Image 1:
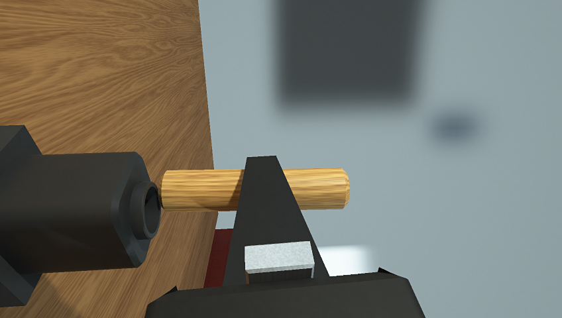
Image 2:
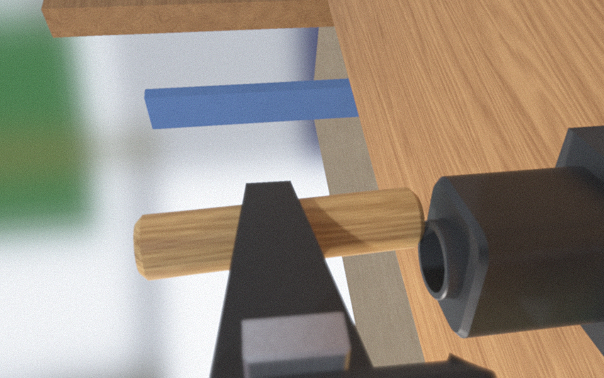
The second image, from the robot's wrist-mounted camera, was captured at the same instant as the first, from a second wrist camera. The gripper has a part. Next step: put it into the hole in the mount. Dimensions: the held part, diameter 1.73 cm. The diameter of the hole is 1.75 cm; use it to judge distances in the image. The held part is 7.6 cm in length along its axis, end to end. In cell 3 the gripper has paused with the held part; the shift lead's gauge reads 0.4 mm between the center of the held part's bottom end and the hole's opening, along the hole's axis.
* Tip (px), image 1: [163, 191]
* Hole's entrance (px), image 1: [152, 209]
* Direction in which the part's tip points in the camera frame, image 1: [-1.00, 0.01, -0.04]
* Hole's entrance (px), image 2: [431, 259]
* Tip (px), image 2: [415, 216]
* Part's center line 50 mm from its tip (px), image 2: [239, 236]
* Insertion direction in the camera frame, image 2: [0.99, -0.08, 0.12]
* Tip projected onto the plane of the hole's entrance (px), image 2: [416, 216]
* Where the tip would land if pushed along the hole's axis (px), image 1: [162, 191]

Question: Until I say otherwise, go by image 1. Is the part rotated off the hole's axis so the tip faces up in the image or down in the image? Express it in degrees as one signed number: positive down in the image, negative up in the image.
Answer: -2

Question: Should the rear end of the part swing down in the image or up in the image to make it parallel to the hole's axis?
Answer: Up

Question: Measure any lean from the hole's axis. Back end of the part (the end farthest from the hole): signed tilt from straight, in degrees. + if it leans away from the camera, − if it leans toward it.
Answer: -2°

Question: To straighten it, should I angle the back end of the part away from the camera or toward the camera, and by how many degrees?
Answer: Away from the camera, 2 degrees

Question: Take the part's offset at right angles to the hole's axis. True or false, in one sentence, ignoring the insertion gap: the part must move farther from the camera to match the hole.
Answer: False, it must not move farther from the camera.

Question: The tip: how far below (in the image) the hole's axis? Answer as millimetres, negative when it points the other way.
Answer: -7

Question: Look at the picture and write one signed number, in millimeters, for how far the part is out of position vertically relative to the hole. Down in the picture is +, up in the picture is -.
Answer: -7 mm
